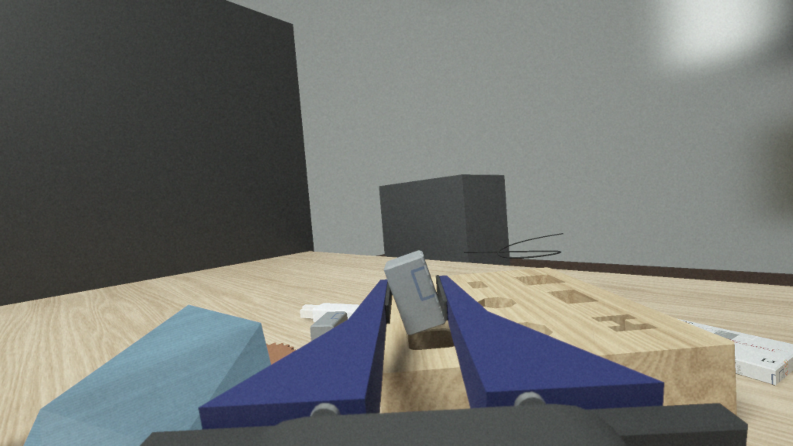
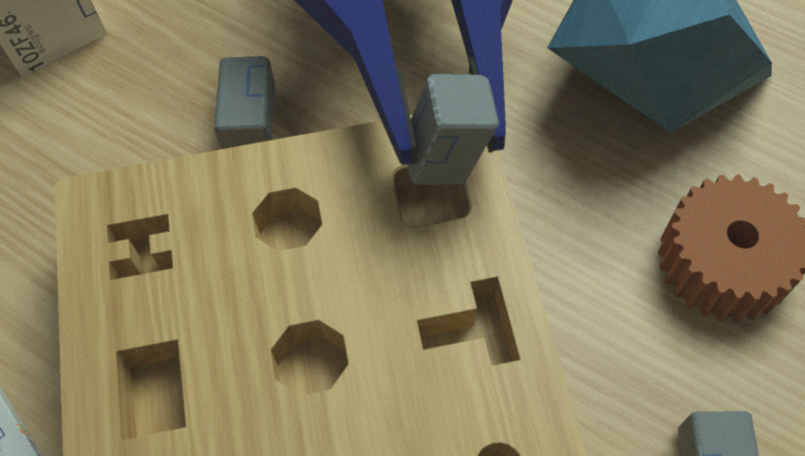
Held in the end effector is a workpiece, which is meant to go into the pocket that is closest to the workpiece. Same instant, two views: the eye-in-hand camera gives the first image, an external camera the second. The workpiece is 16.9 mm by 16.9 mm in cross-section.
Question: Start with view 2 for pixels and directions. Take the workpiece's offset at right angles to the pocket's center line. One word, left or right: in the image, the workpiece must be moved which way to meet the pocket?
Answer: left

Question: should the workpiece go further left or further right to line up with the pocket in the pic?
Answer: further left

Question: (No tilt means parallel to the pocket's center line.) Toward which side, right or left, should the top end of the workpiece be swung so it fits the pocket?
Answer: left

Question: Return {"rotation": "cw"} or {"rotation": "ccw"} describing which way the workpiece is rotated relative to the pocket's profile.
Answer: {"rotation": "cw"}

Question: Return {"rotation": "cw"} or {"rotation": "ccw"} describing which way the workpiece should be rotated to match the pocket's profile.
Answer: {"rotation": "ccw"}

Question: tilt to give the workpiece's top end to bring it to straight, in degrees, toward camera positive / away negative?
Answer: +3°

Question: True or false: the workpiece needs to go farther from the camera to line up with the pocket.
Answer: False

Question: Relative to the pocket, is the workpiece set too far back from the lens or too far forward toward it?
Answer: Too far back from the lens, 5.3 mm.

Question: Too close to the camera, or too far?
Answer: Too far.
